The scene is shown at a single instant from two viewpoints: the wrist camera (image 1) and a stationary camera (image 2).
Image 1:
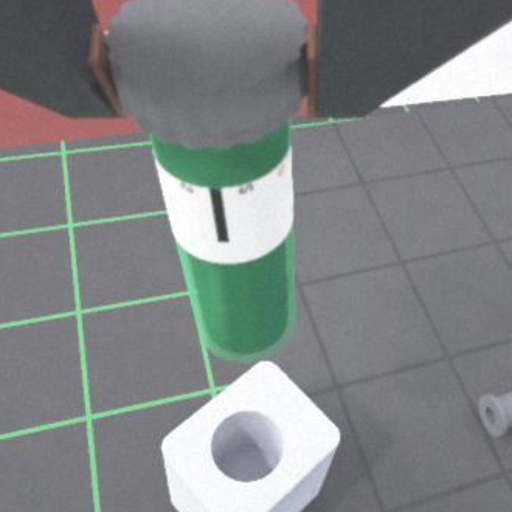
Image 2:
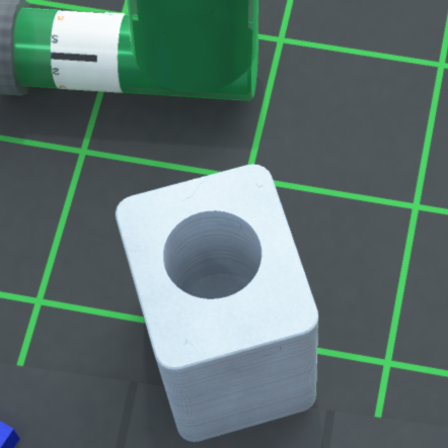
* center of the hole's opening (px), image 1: (247, 444)
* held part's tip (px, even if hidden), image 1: (247, 321)
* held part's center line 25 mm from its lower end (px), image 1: (237, 251)
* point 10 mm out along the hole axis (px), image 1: (248, 432)
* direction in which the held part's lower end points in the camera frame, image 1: [-0.02, 0.62, 0.78]
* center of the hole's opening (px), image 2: (212, 254)
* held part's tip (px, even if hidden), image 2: (194, 46)
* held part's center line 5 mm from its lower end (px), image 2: (193, 25)
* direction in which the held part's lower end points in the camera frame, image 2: [-0.04, 0.44, 0.90]
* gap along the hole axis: 71.0 mm
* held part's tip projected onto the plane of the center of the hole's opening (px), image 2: (221, 245)
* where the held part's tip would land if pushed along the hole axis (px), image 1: (238, 441)
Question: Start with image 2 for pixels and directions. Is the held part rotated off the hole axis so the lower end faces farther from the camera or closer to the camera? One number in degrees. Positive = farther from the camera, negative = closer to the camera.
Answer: -5
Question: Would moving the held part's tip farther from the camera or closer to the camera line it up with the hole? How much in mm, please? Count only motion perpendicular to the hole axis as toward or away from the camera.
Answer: 1.8 mm closer
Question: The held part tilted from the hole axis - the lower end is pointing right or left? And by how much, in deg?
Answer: 4° left
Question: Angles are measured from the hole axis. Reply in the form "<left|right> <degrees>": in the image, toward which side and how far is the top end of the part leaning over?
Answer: right 4
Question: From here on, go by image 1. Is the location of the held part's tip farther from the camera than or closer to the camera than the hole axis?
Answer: farther
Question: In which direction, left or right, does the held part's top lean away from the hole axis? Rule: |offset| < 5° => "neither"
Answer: left
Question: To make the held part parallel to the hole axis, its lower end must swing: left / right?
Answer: left
